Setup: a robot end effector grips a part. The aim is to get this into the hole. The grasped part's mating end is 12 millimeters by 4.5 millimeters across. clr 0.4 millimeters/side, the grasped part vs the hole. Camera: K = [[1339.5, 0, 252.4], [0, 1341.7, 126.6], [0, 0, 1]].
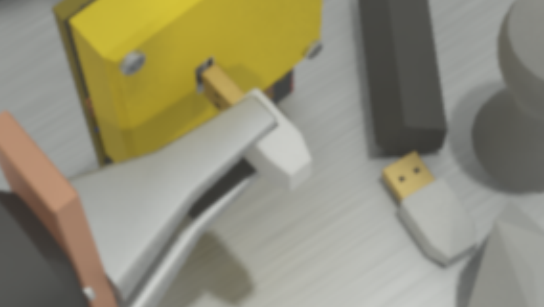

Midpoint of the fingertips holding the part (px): (266, 126)
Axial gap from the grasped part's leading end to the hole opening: 1.6 mm
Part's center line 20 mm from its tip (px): (262, 135)
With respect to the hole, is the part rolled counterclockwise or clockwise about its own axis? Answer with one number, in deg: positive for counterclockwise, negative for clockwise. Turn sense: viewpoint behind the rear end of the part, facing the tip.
0
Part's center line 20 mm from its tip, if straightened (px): (262, 135)
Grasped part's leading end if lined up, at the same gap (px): (209, 79)
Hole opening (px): (205, 75)
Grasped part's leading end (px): (209, 79)
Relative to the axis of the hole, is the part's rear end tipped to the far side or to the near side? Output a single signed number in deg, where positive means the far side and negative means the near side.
0
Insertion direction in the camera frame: [-0.65, -0.68, 0.34]
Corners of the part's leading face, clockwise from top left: (201, 73), (215, 62), (217, 85), (203, 95)
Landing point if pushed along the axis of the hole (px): (205, 74)
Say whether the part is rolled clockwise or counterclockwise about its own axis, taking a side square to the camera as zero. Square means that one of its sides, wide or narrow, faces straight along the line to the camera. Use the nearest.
Clockwise
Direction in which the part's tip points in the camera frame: [-0.65, -0.68, 0.34]
